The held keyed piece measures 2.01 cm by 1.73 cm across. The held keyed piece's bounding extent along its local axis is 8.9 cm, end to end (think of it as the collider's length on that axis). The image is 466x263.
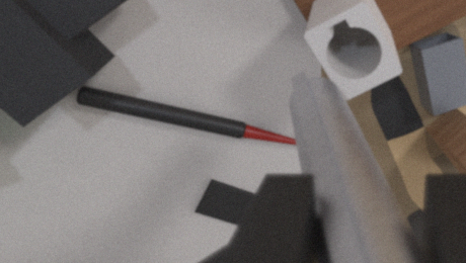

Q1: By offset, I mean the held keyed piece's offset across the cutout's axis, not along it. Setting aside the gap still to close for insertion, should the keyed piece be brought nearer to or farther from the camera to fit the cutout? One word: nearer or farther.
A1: nearer

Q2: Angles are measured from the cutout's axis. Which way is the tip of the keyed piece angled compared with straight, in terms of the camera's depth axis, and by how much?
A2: Away from the camera, 5°

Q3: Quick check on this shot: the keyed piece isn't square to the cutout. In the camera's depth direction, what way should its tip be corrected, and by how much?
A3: Toward the camera, 5°

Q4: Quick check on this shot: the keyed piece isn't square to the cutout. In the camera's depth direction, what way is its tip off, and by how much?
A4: Away from the camera, 5°

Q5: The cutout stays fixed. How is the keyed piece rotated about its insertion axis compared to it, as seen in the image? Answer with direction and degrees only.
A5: counterclockwise 2 degrees

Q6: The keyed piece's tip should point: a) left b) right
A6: b

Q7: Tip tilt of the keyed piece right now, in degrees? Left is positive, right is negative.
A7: +10°

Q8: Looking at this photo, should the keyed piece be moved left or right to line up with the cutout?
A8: It should be moved right.

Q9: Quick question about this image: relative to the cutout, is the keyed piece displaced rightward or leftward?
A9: It's displaced leftward.

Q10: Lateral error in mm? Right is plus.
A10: -11.8 mm
